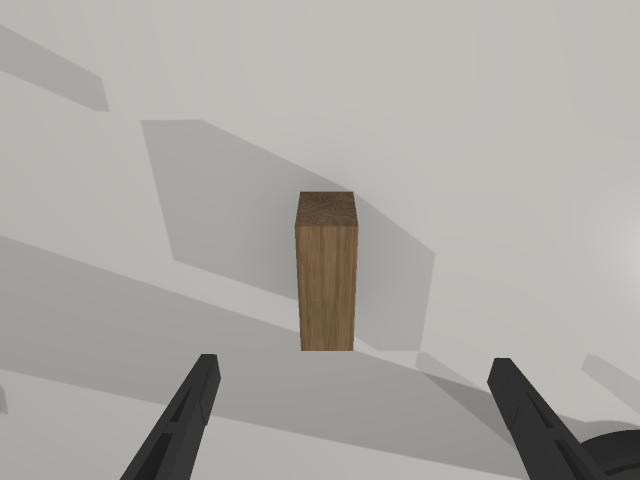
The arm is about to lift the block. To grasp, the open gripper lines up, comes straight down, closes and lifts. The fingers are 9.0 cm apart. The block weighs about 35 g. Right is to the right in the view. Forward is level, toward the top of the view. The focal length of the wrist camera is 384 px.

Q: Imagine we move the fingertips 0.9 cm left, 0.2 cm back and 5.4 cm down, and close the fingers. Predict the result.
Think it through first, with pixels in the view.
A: Open fingertips: (229, 277) and (426, 279)
Their height above the table: 2.4 cm
Way in: clear.
The fingers overlap it by 1.1 cm from their tips.
Width at the pads: 2.4 cm
Once gripped, the pads press on it head-on.
Weight: about 35 g
Center of mass: (326, 271), 0.1 cm horizontally from the middle of where it's gripped
The pads can hold that.
Answer: It's held firmly, and lifts cleanly.

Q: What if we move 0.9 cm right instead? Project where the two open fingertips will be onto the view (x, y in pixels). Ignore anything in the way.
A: (245, 366) and (517, 370)
